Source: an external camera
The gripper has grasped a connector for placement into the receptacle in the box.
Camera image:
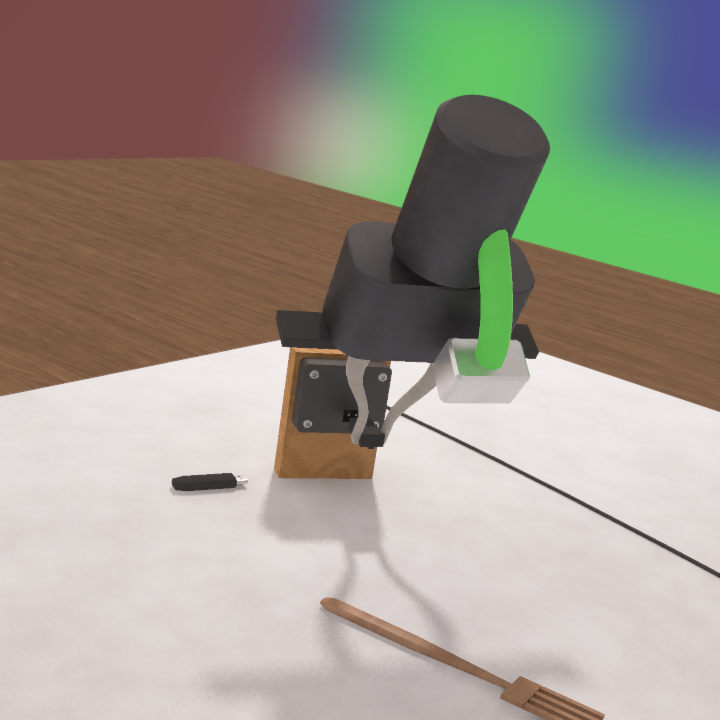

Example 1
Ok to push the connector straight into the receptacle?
Yes. It's lined up and straight, so push it straight in.
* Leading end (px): (358, 423)
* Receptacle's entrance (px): (353, 416)
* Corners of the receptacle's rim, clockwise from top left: (344, 409), (364, 410), (362, 422), (342, 421)
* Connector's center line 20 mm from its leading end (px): (370, 437)
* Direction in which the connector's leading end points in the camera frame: [-0.30, -0.32, 0.90]
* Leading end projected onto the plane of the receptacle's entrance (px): (353, 416)
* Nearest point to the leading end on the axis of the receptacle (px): (358, 423)
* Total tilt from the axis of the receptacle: 0°
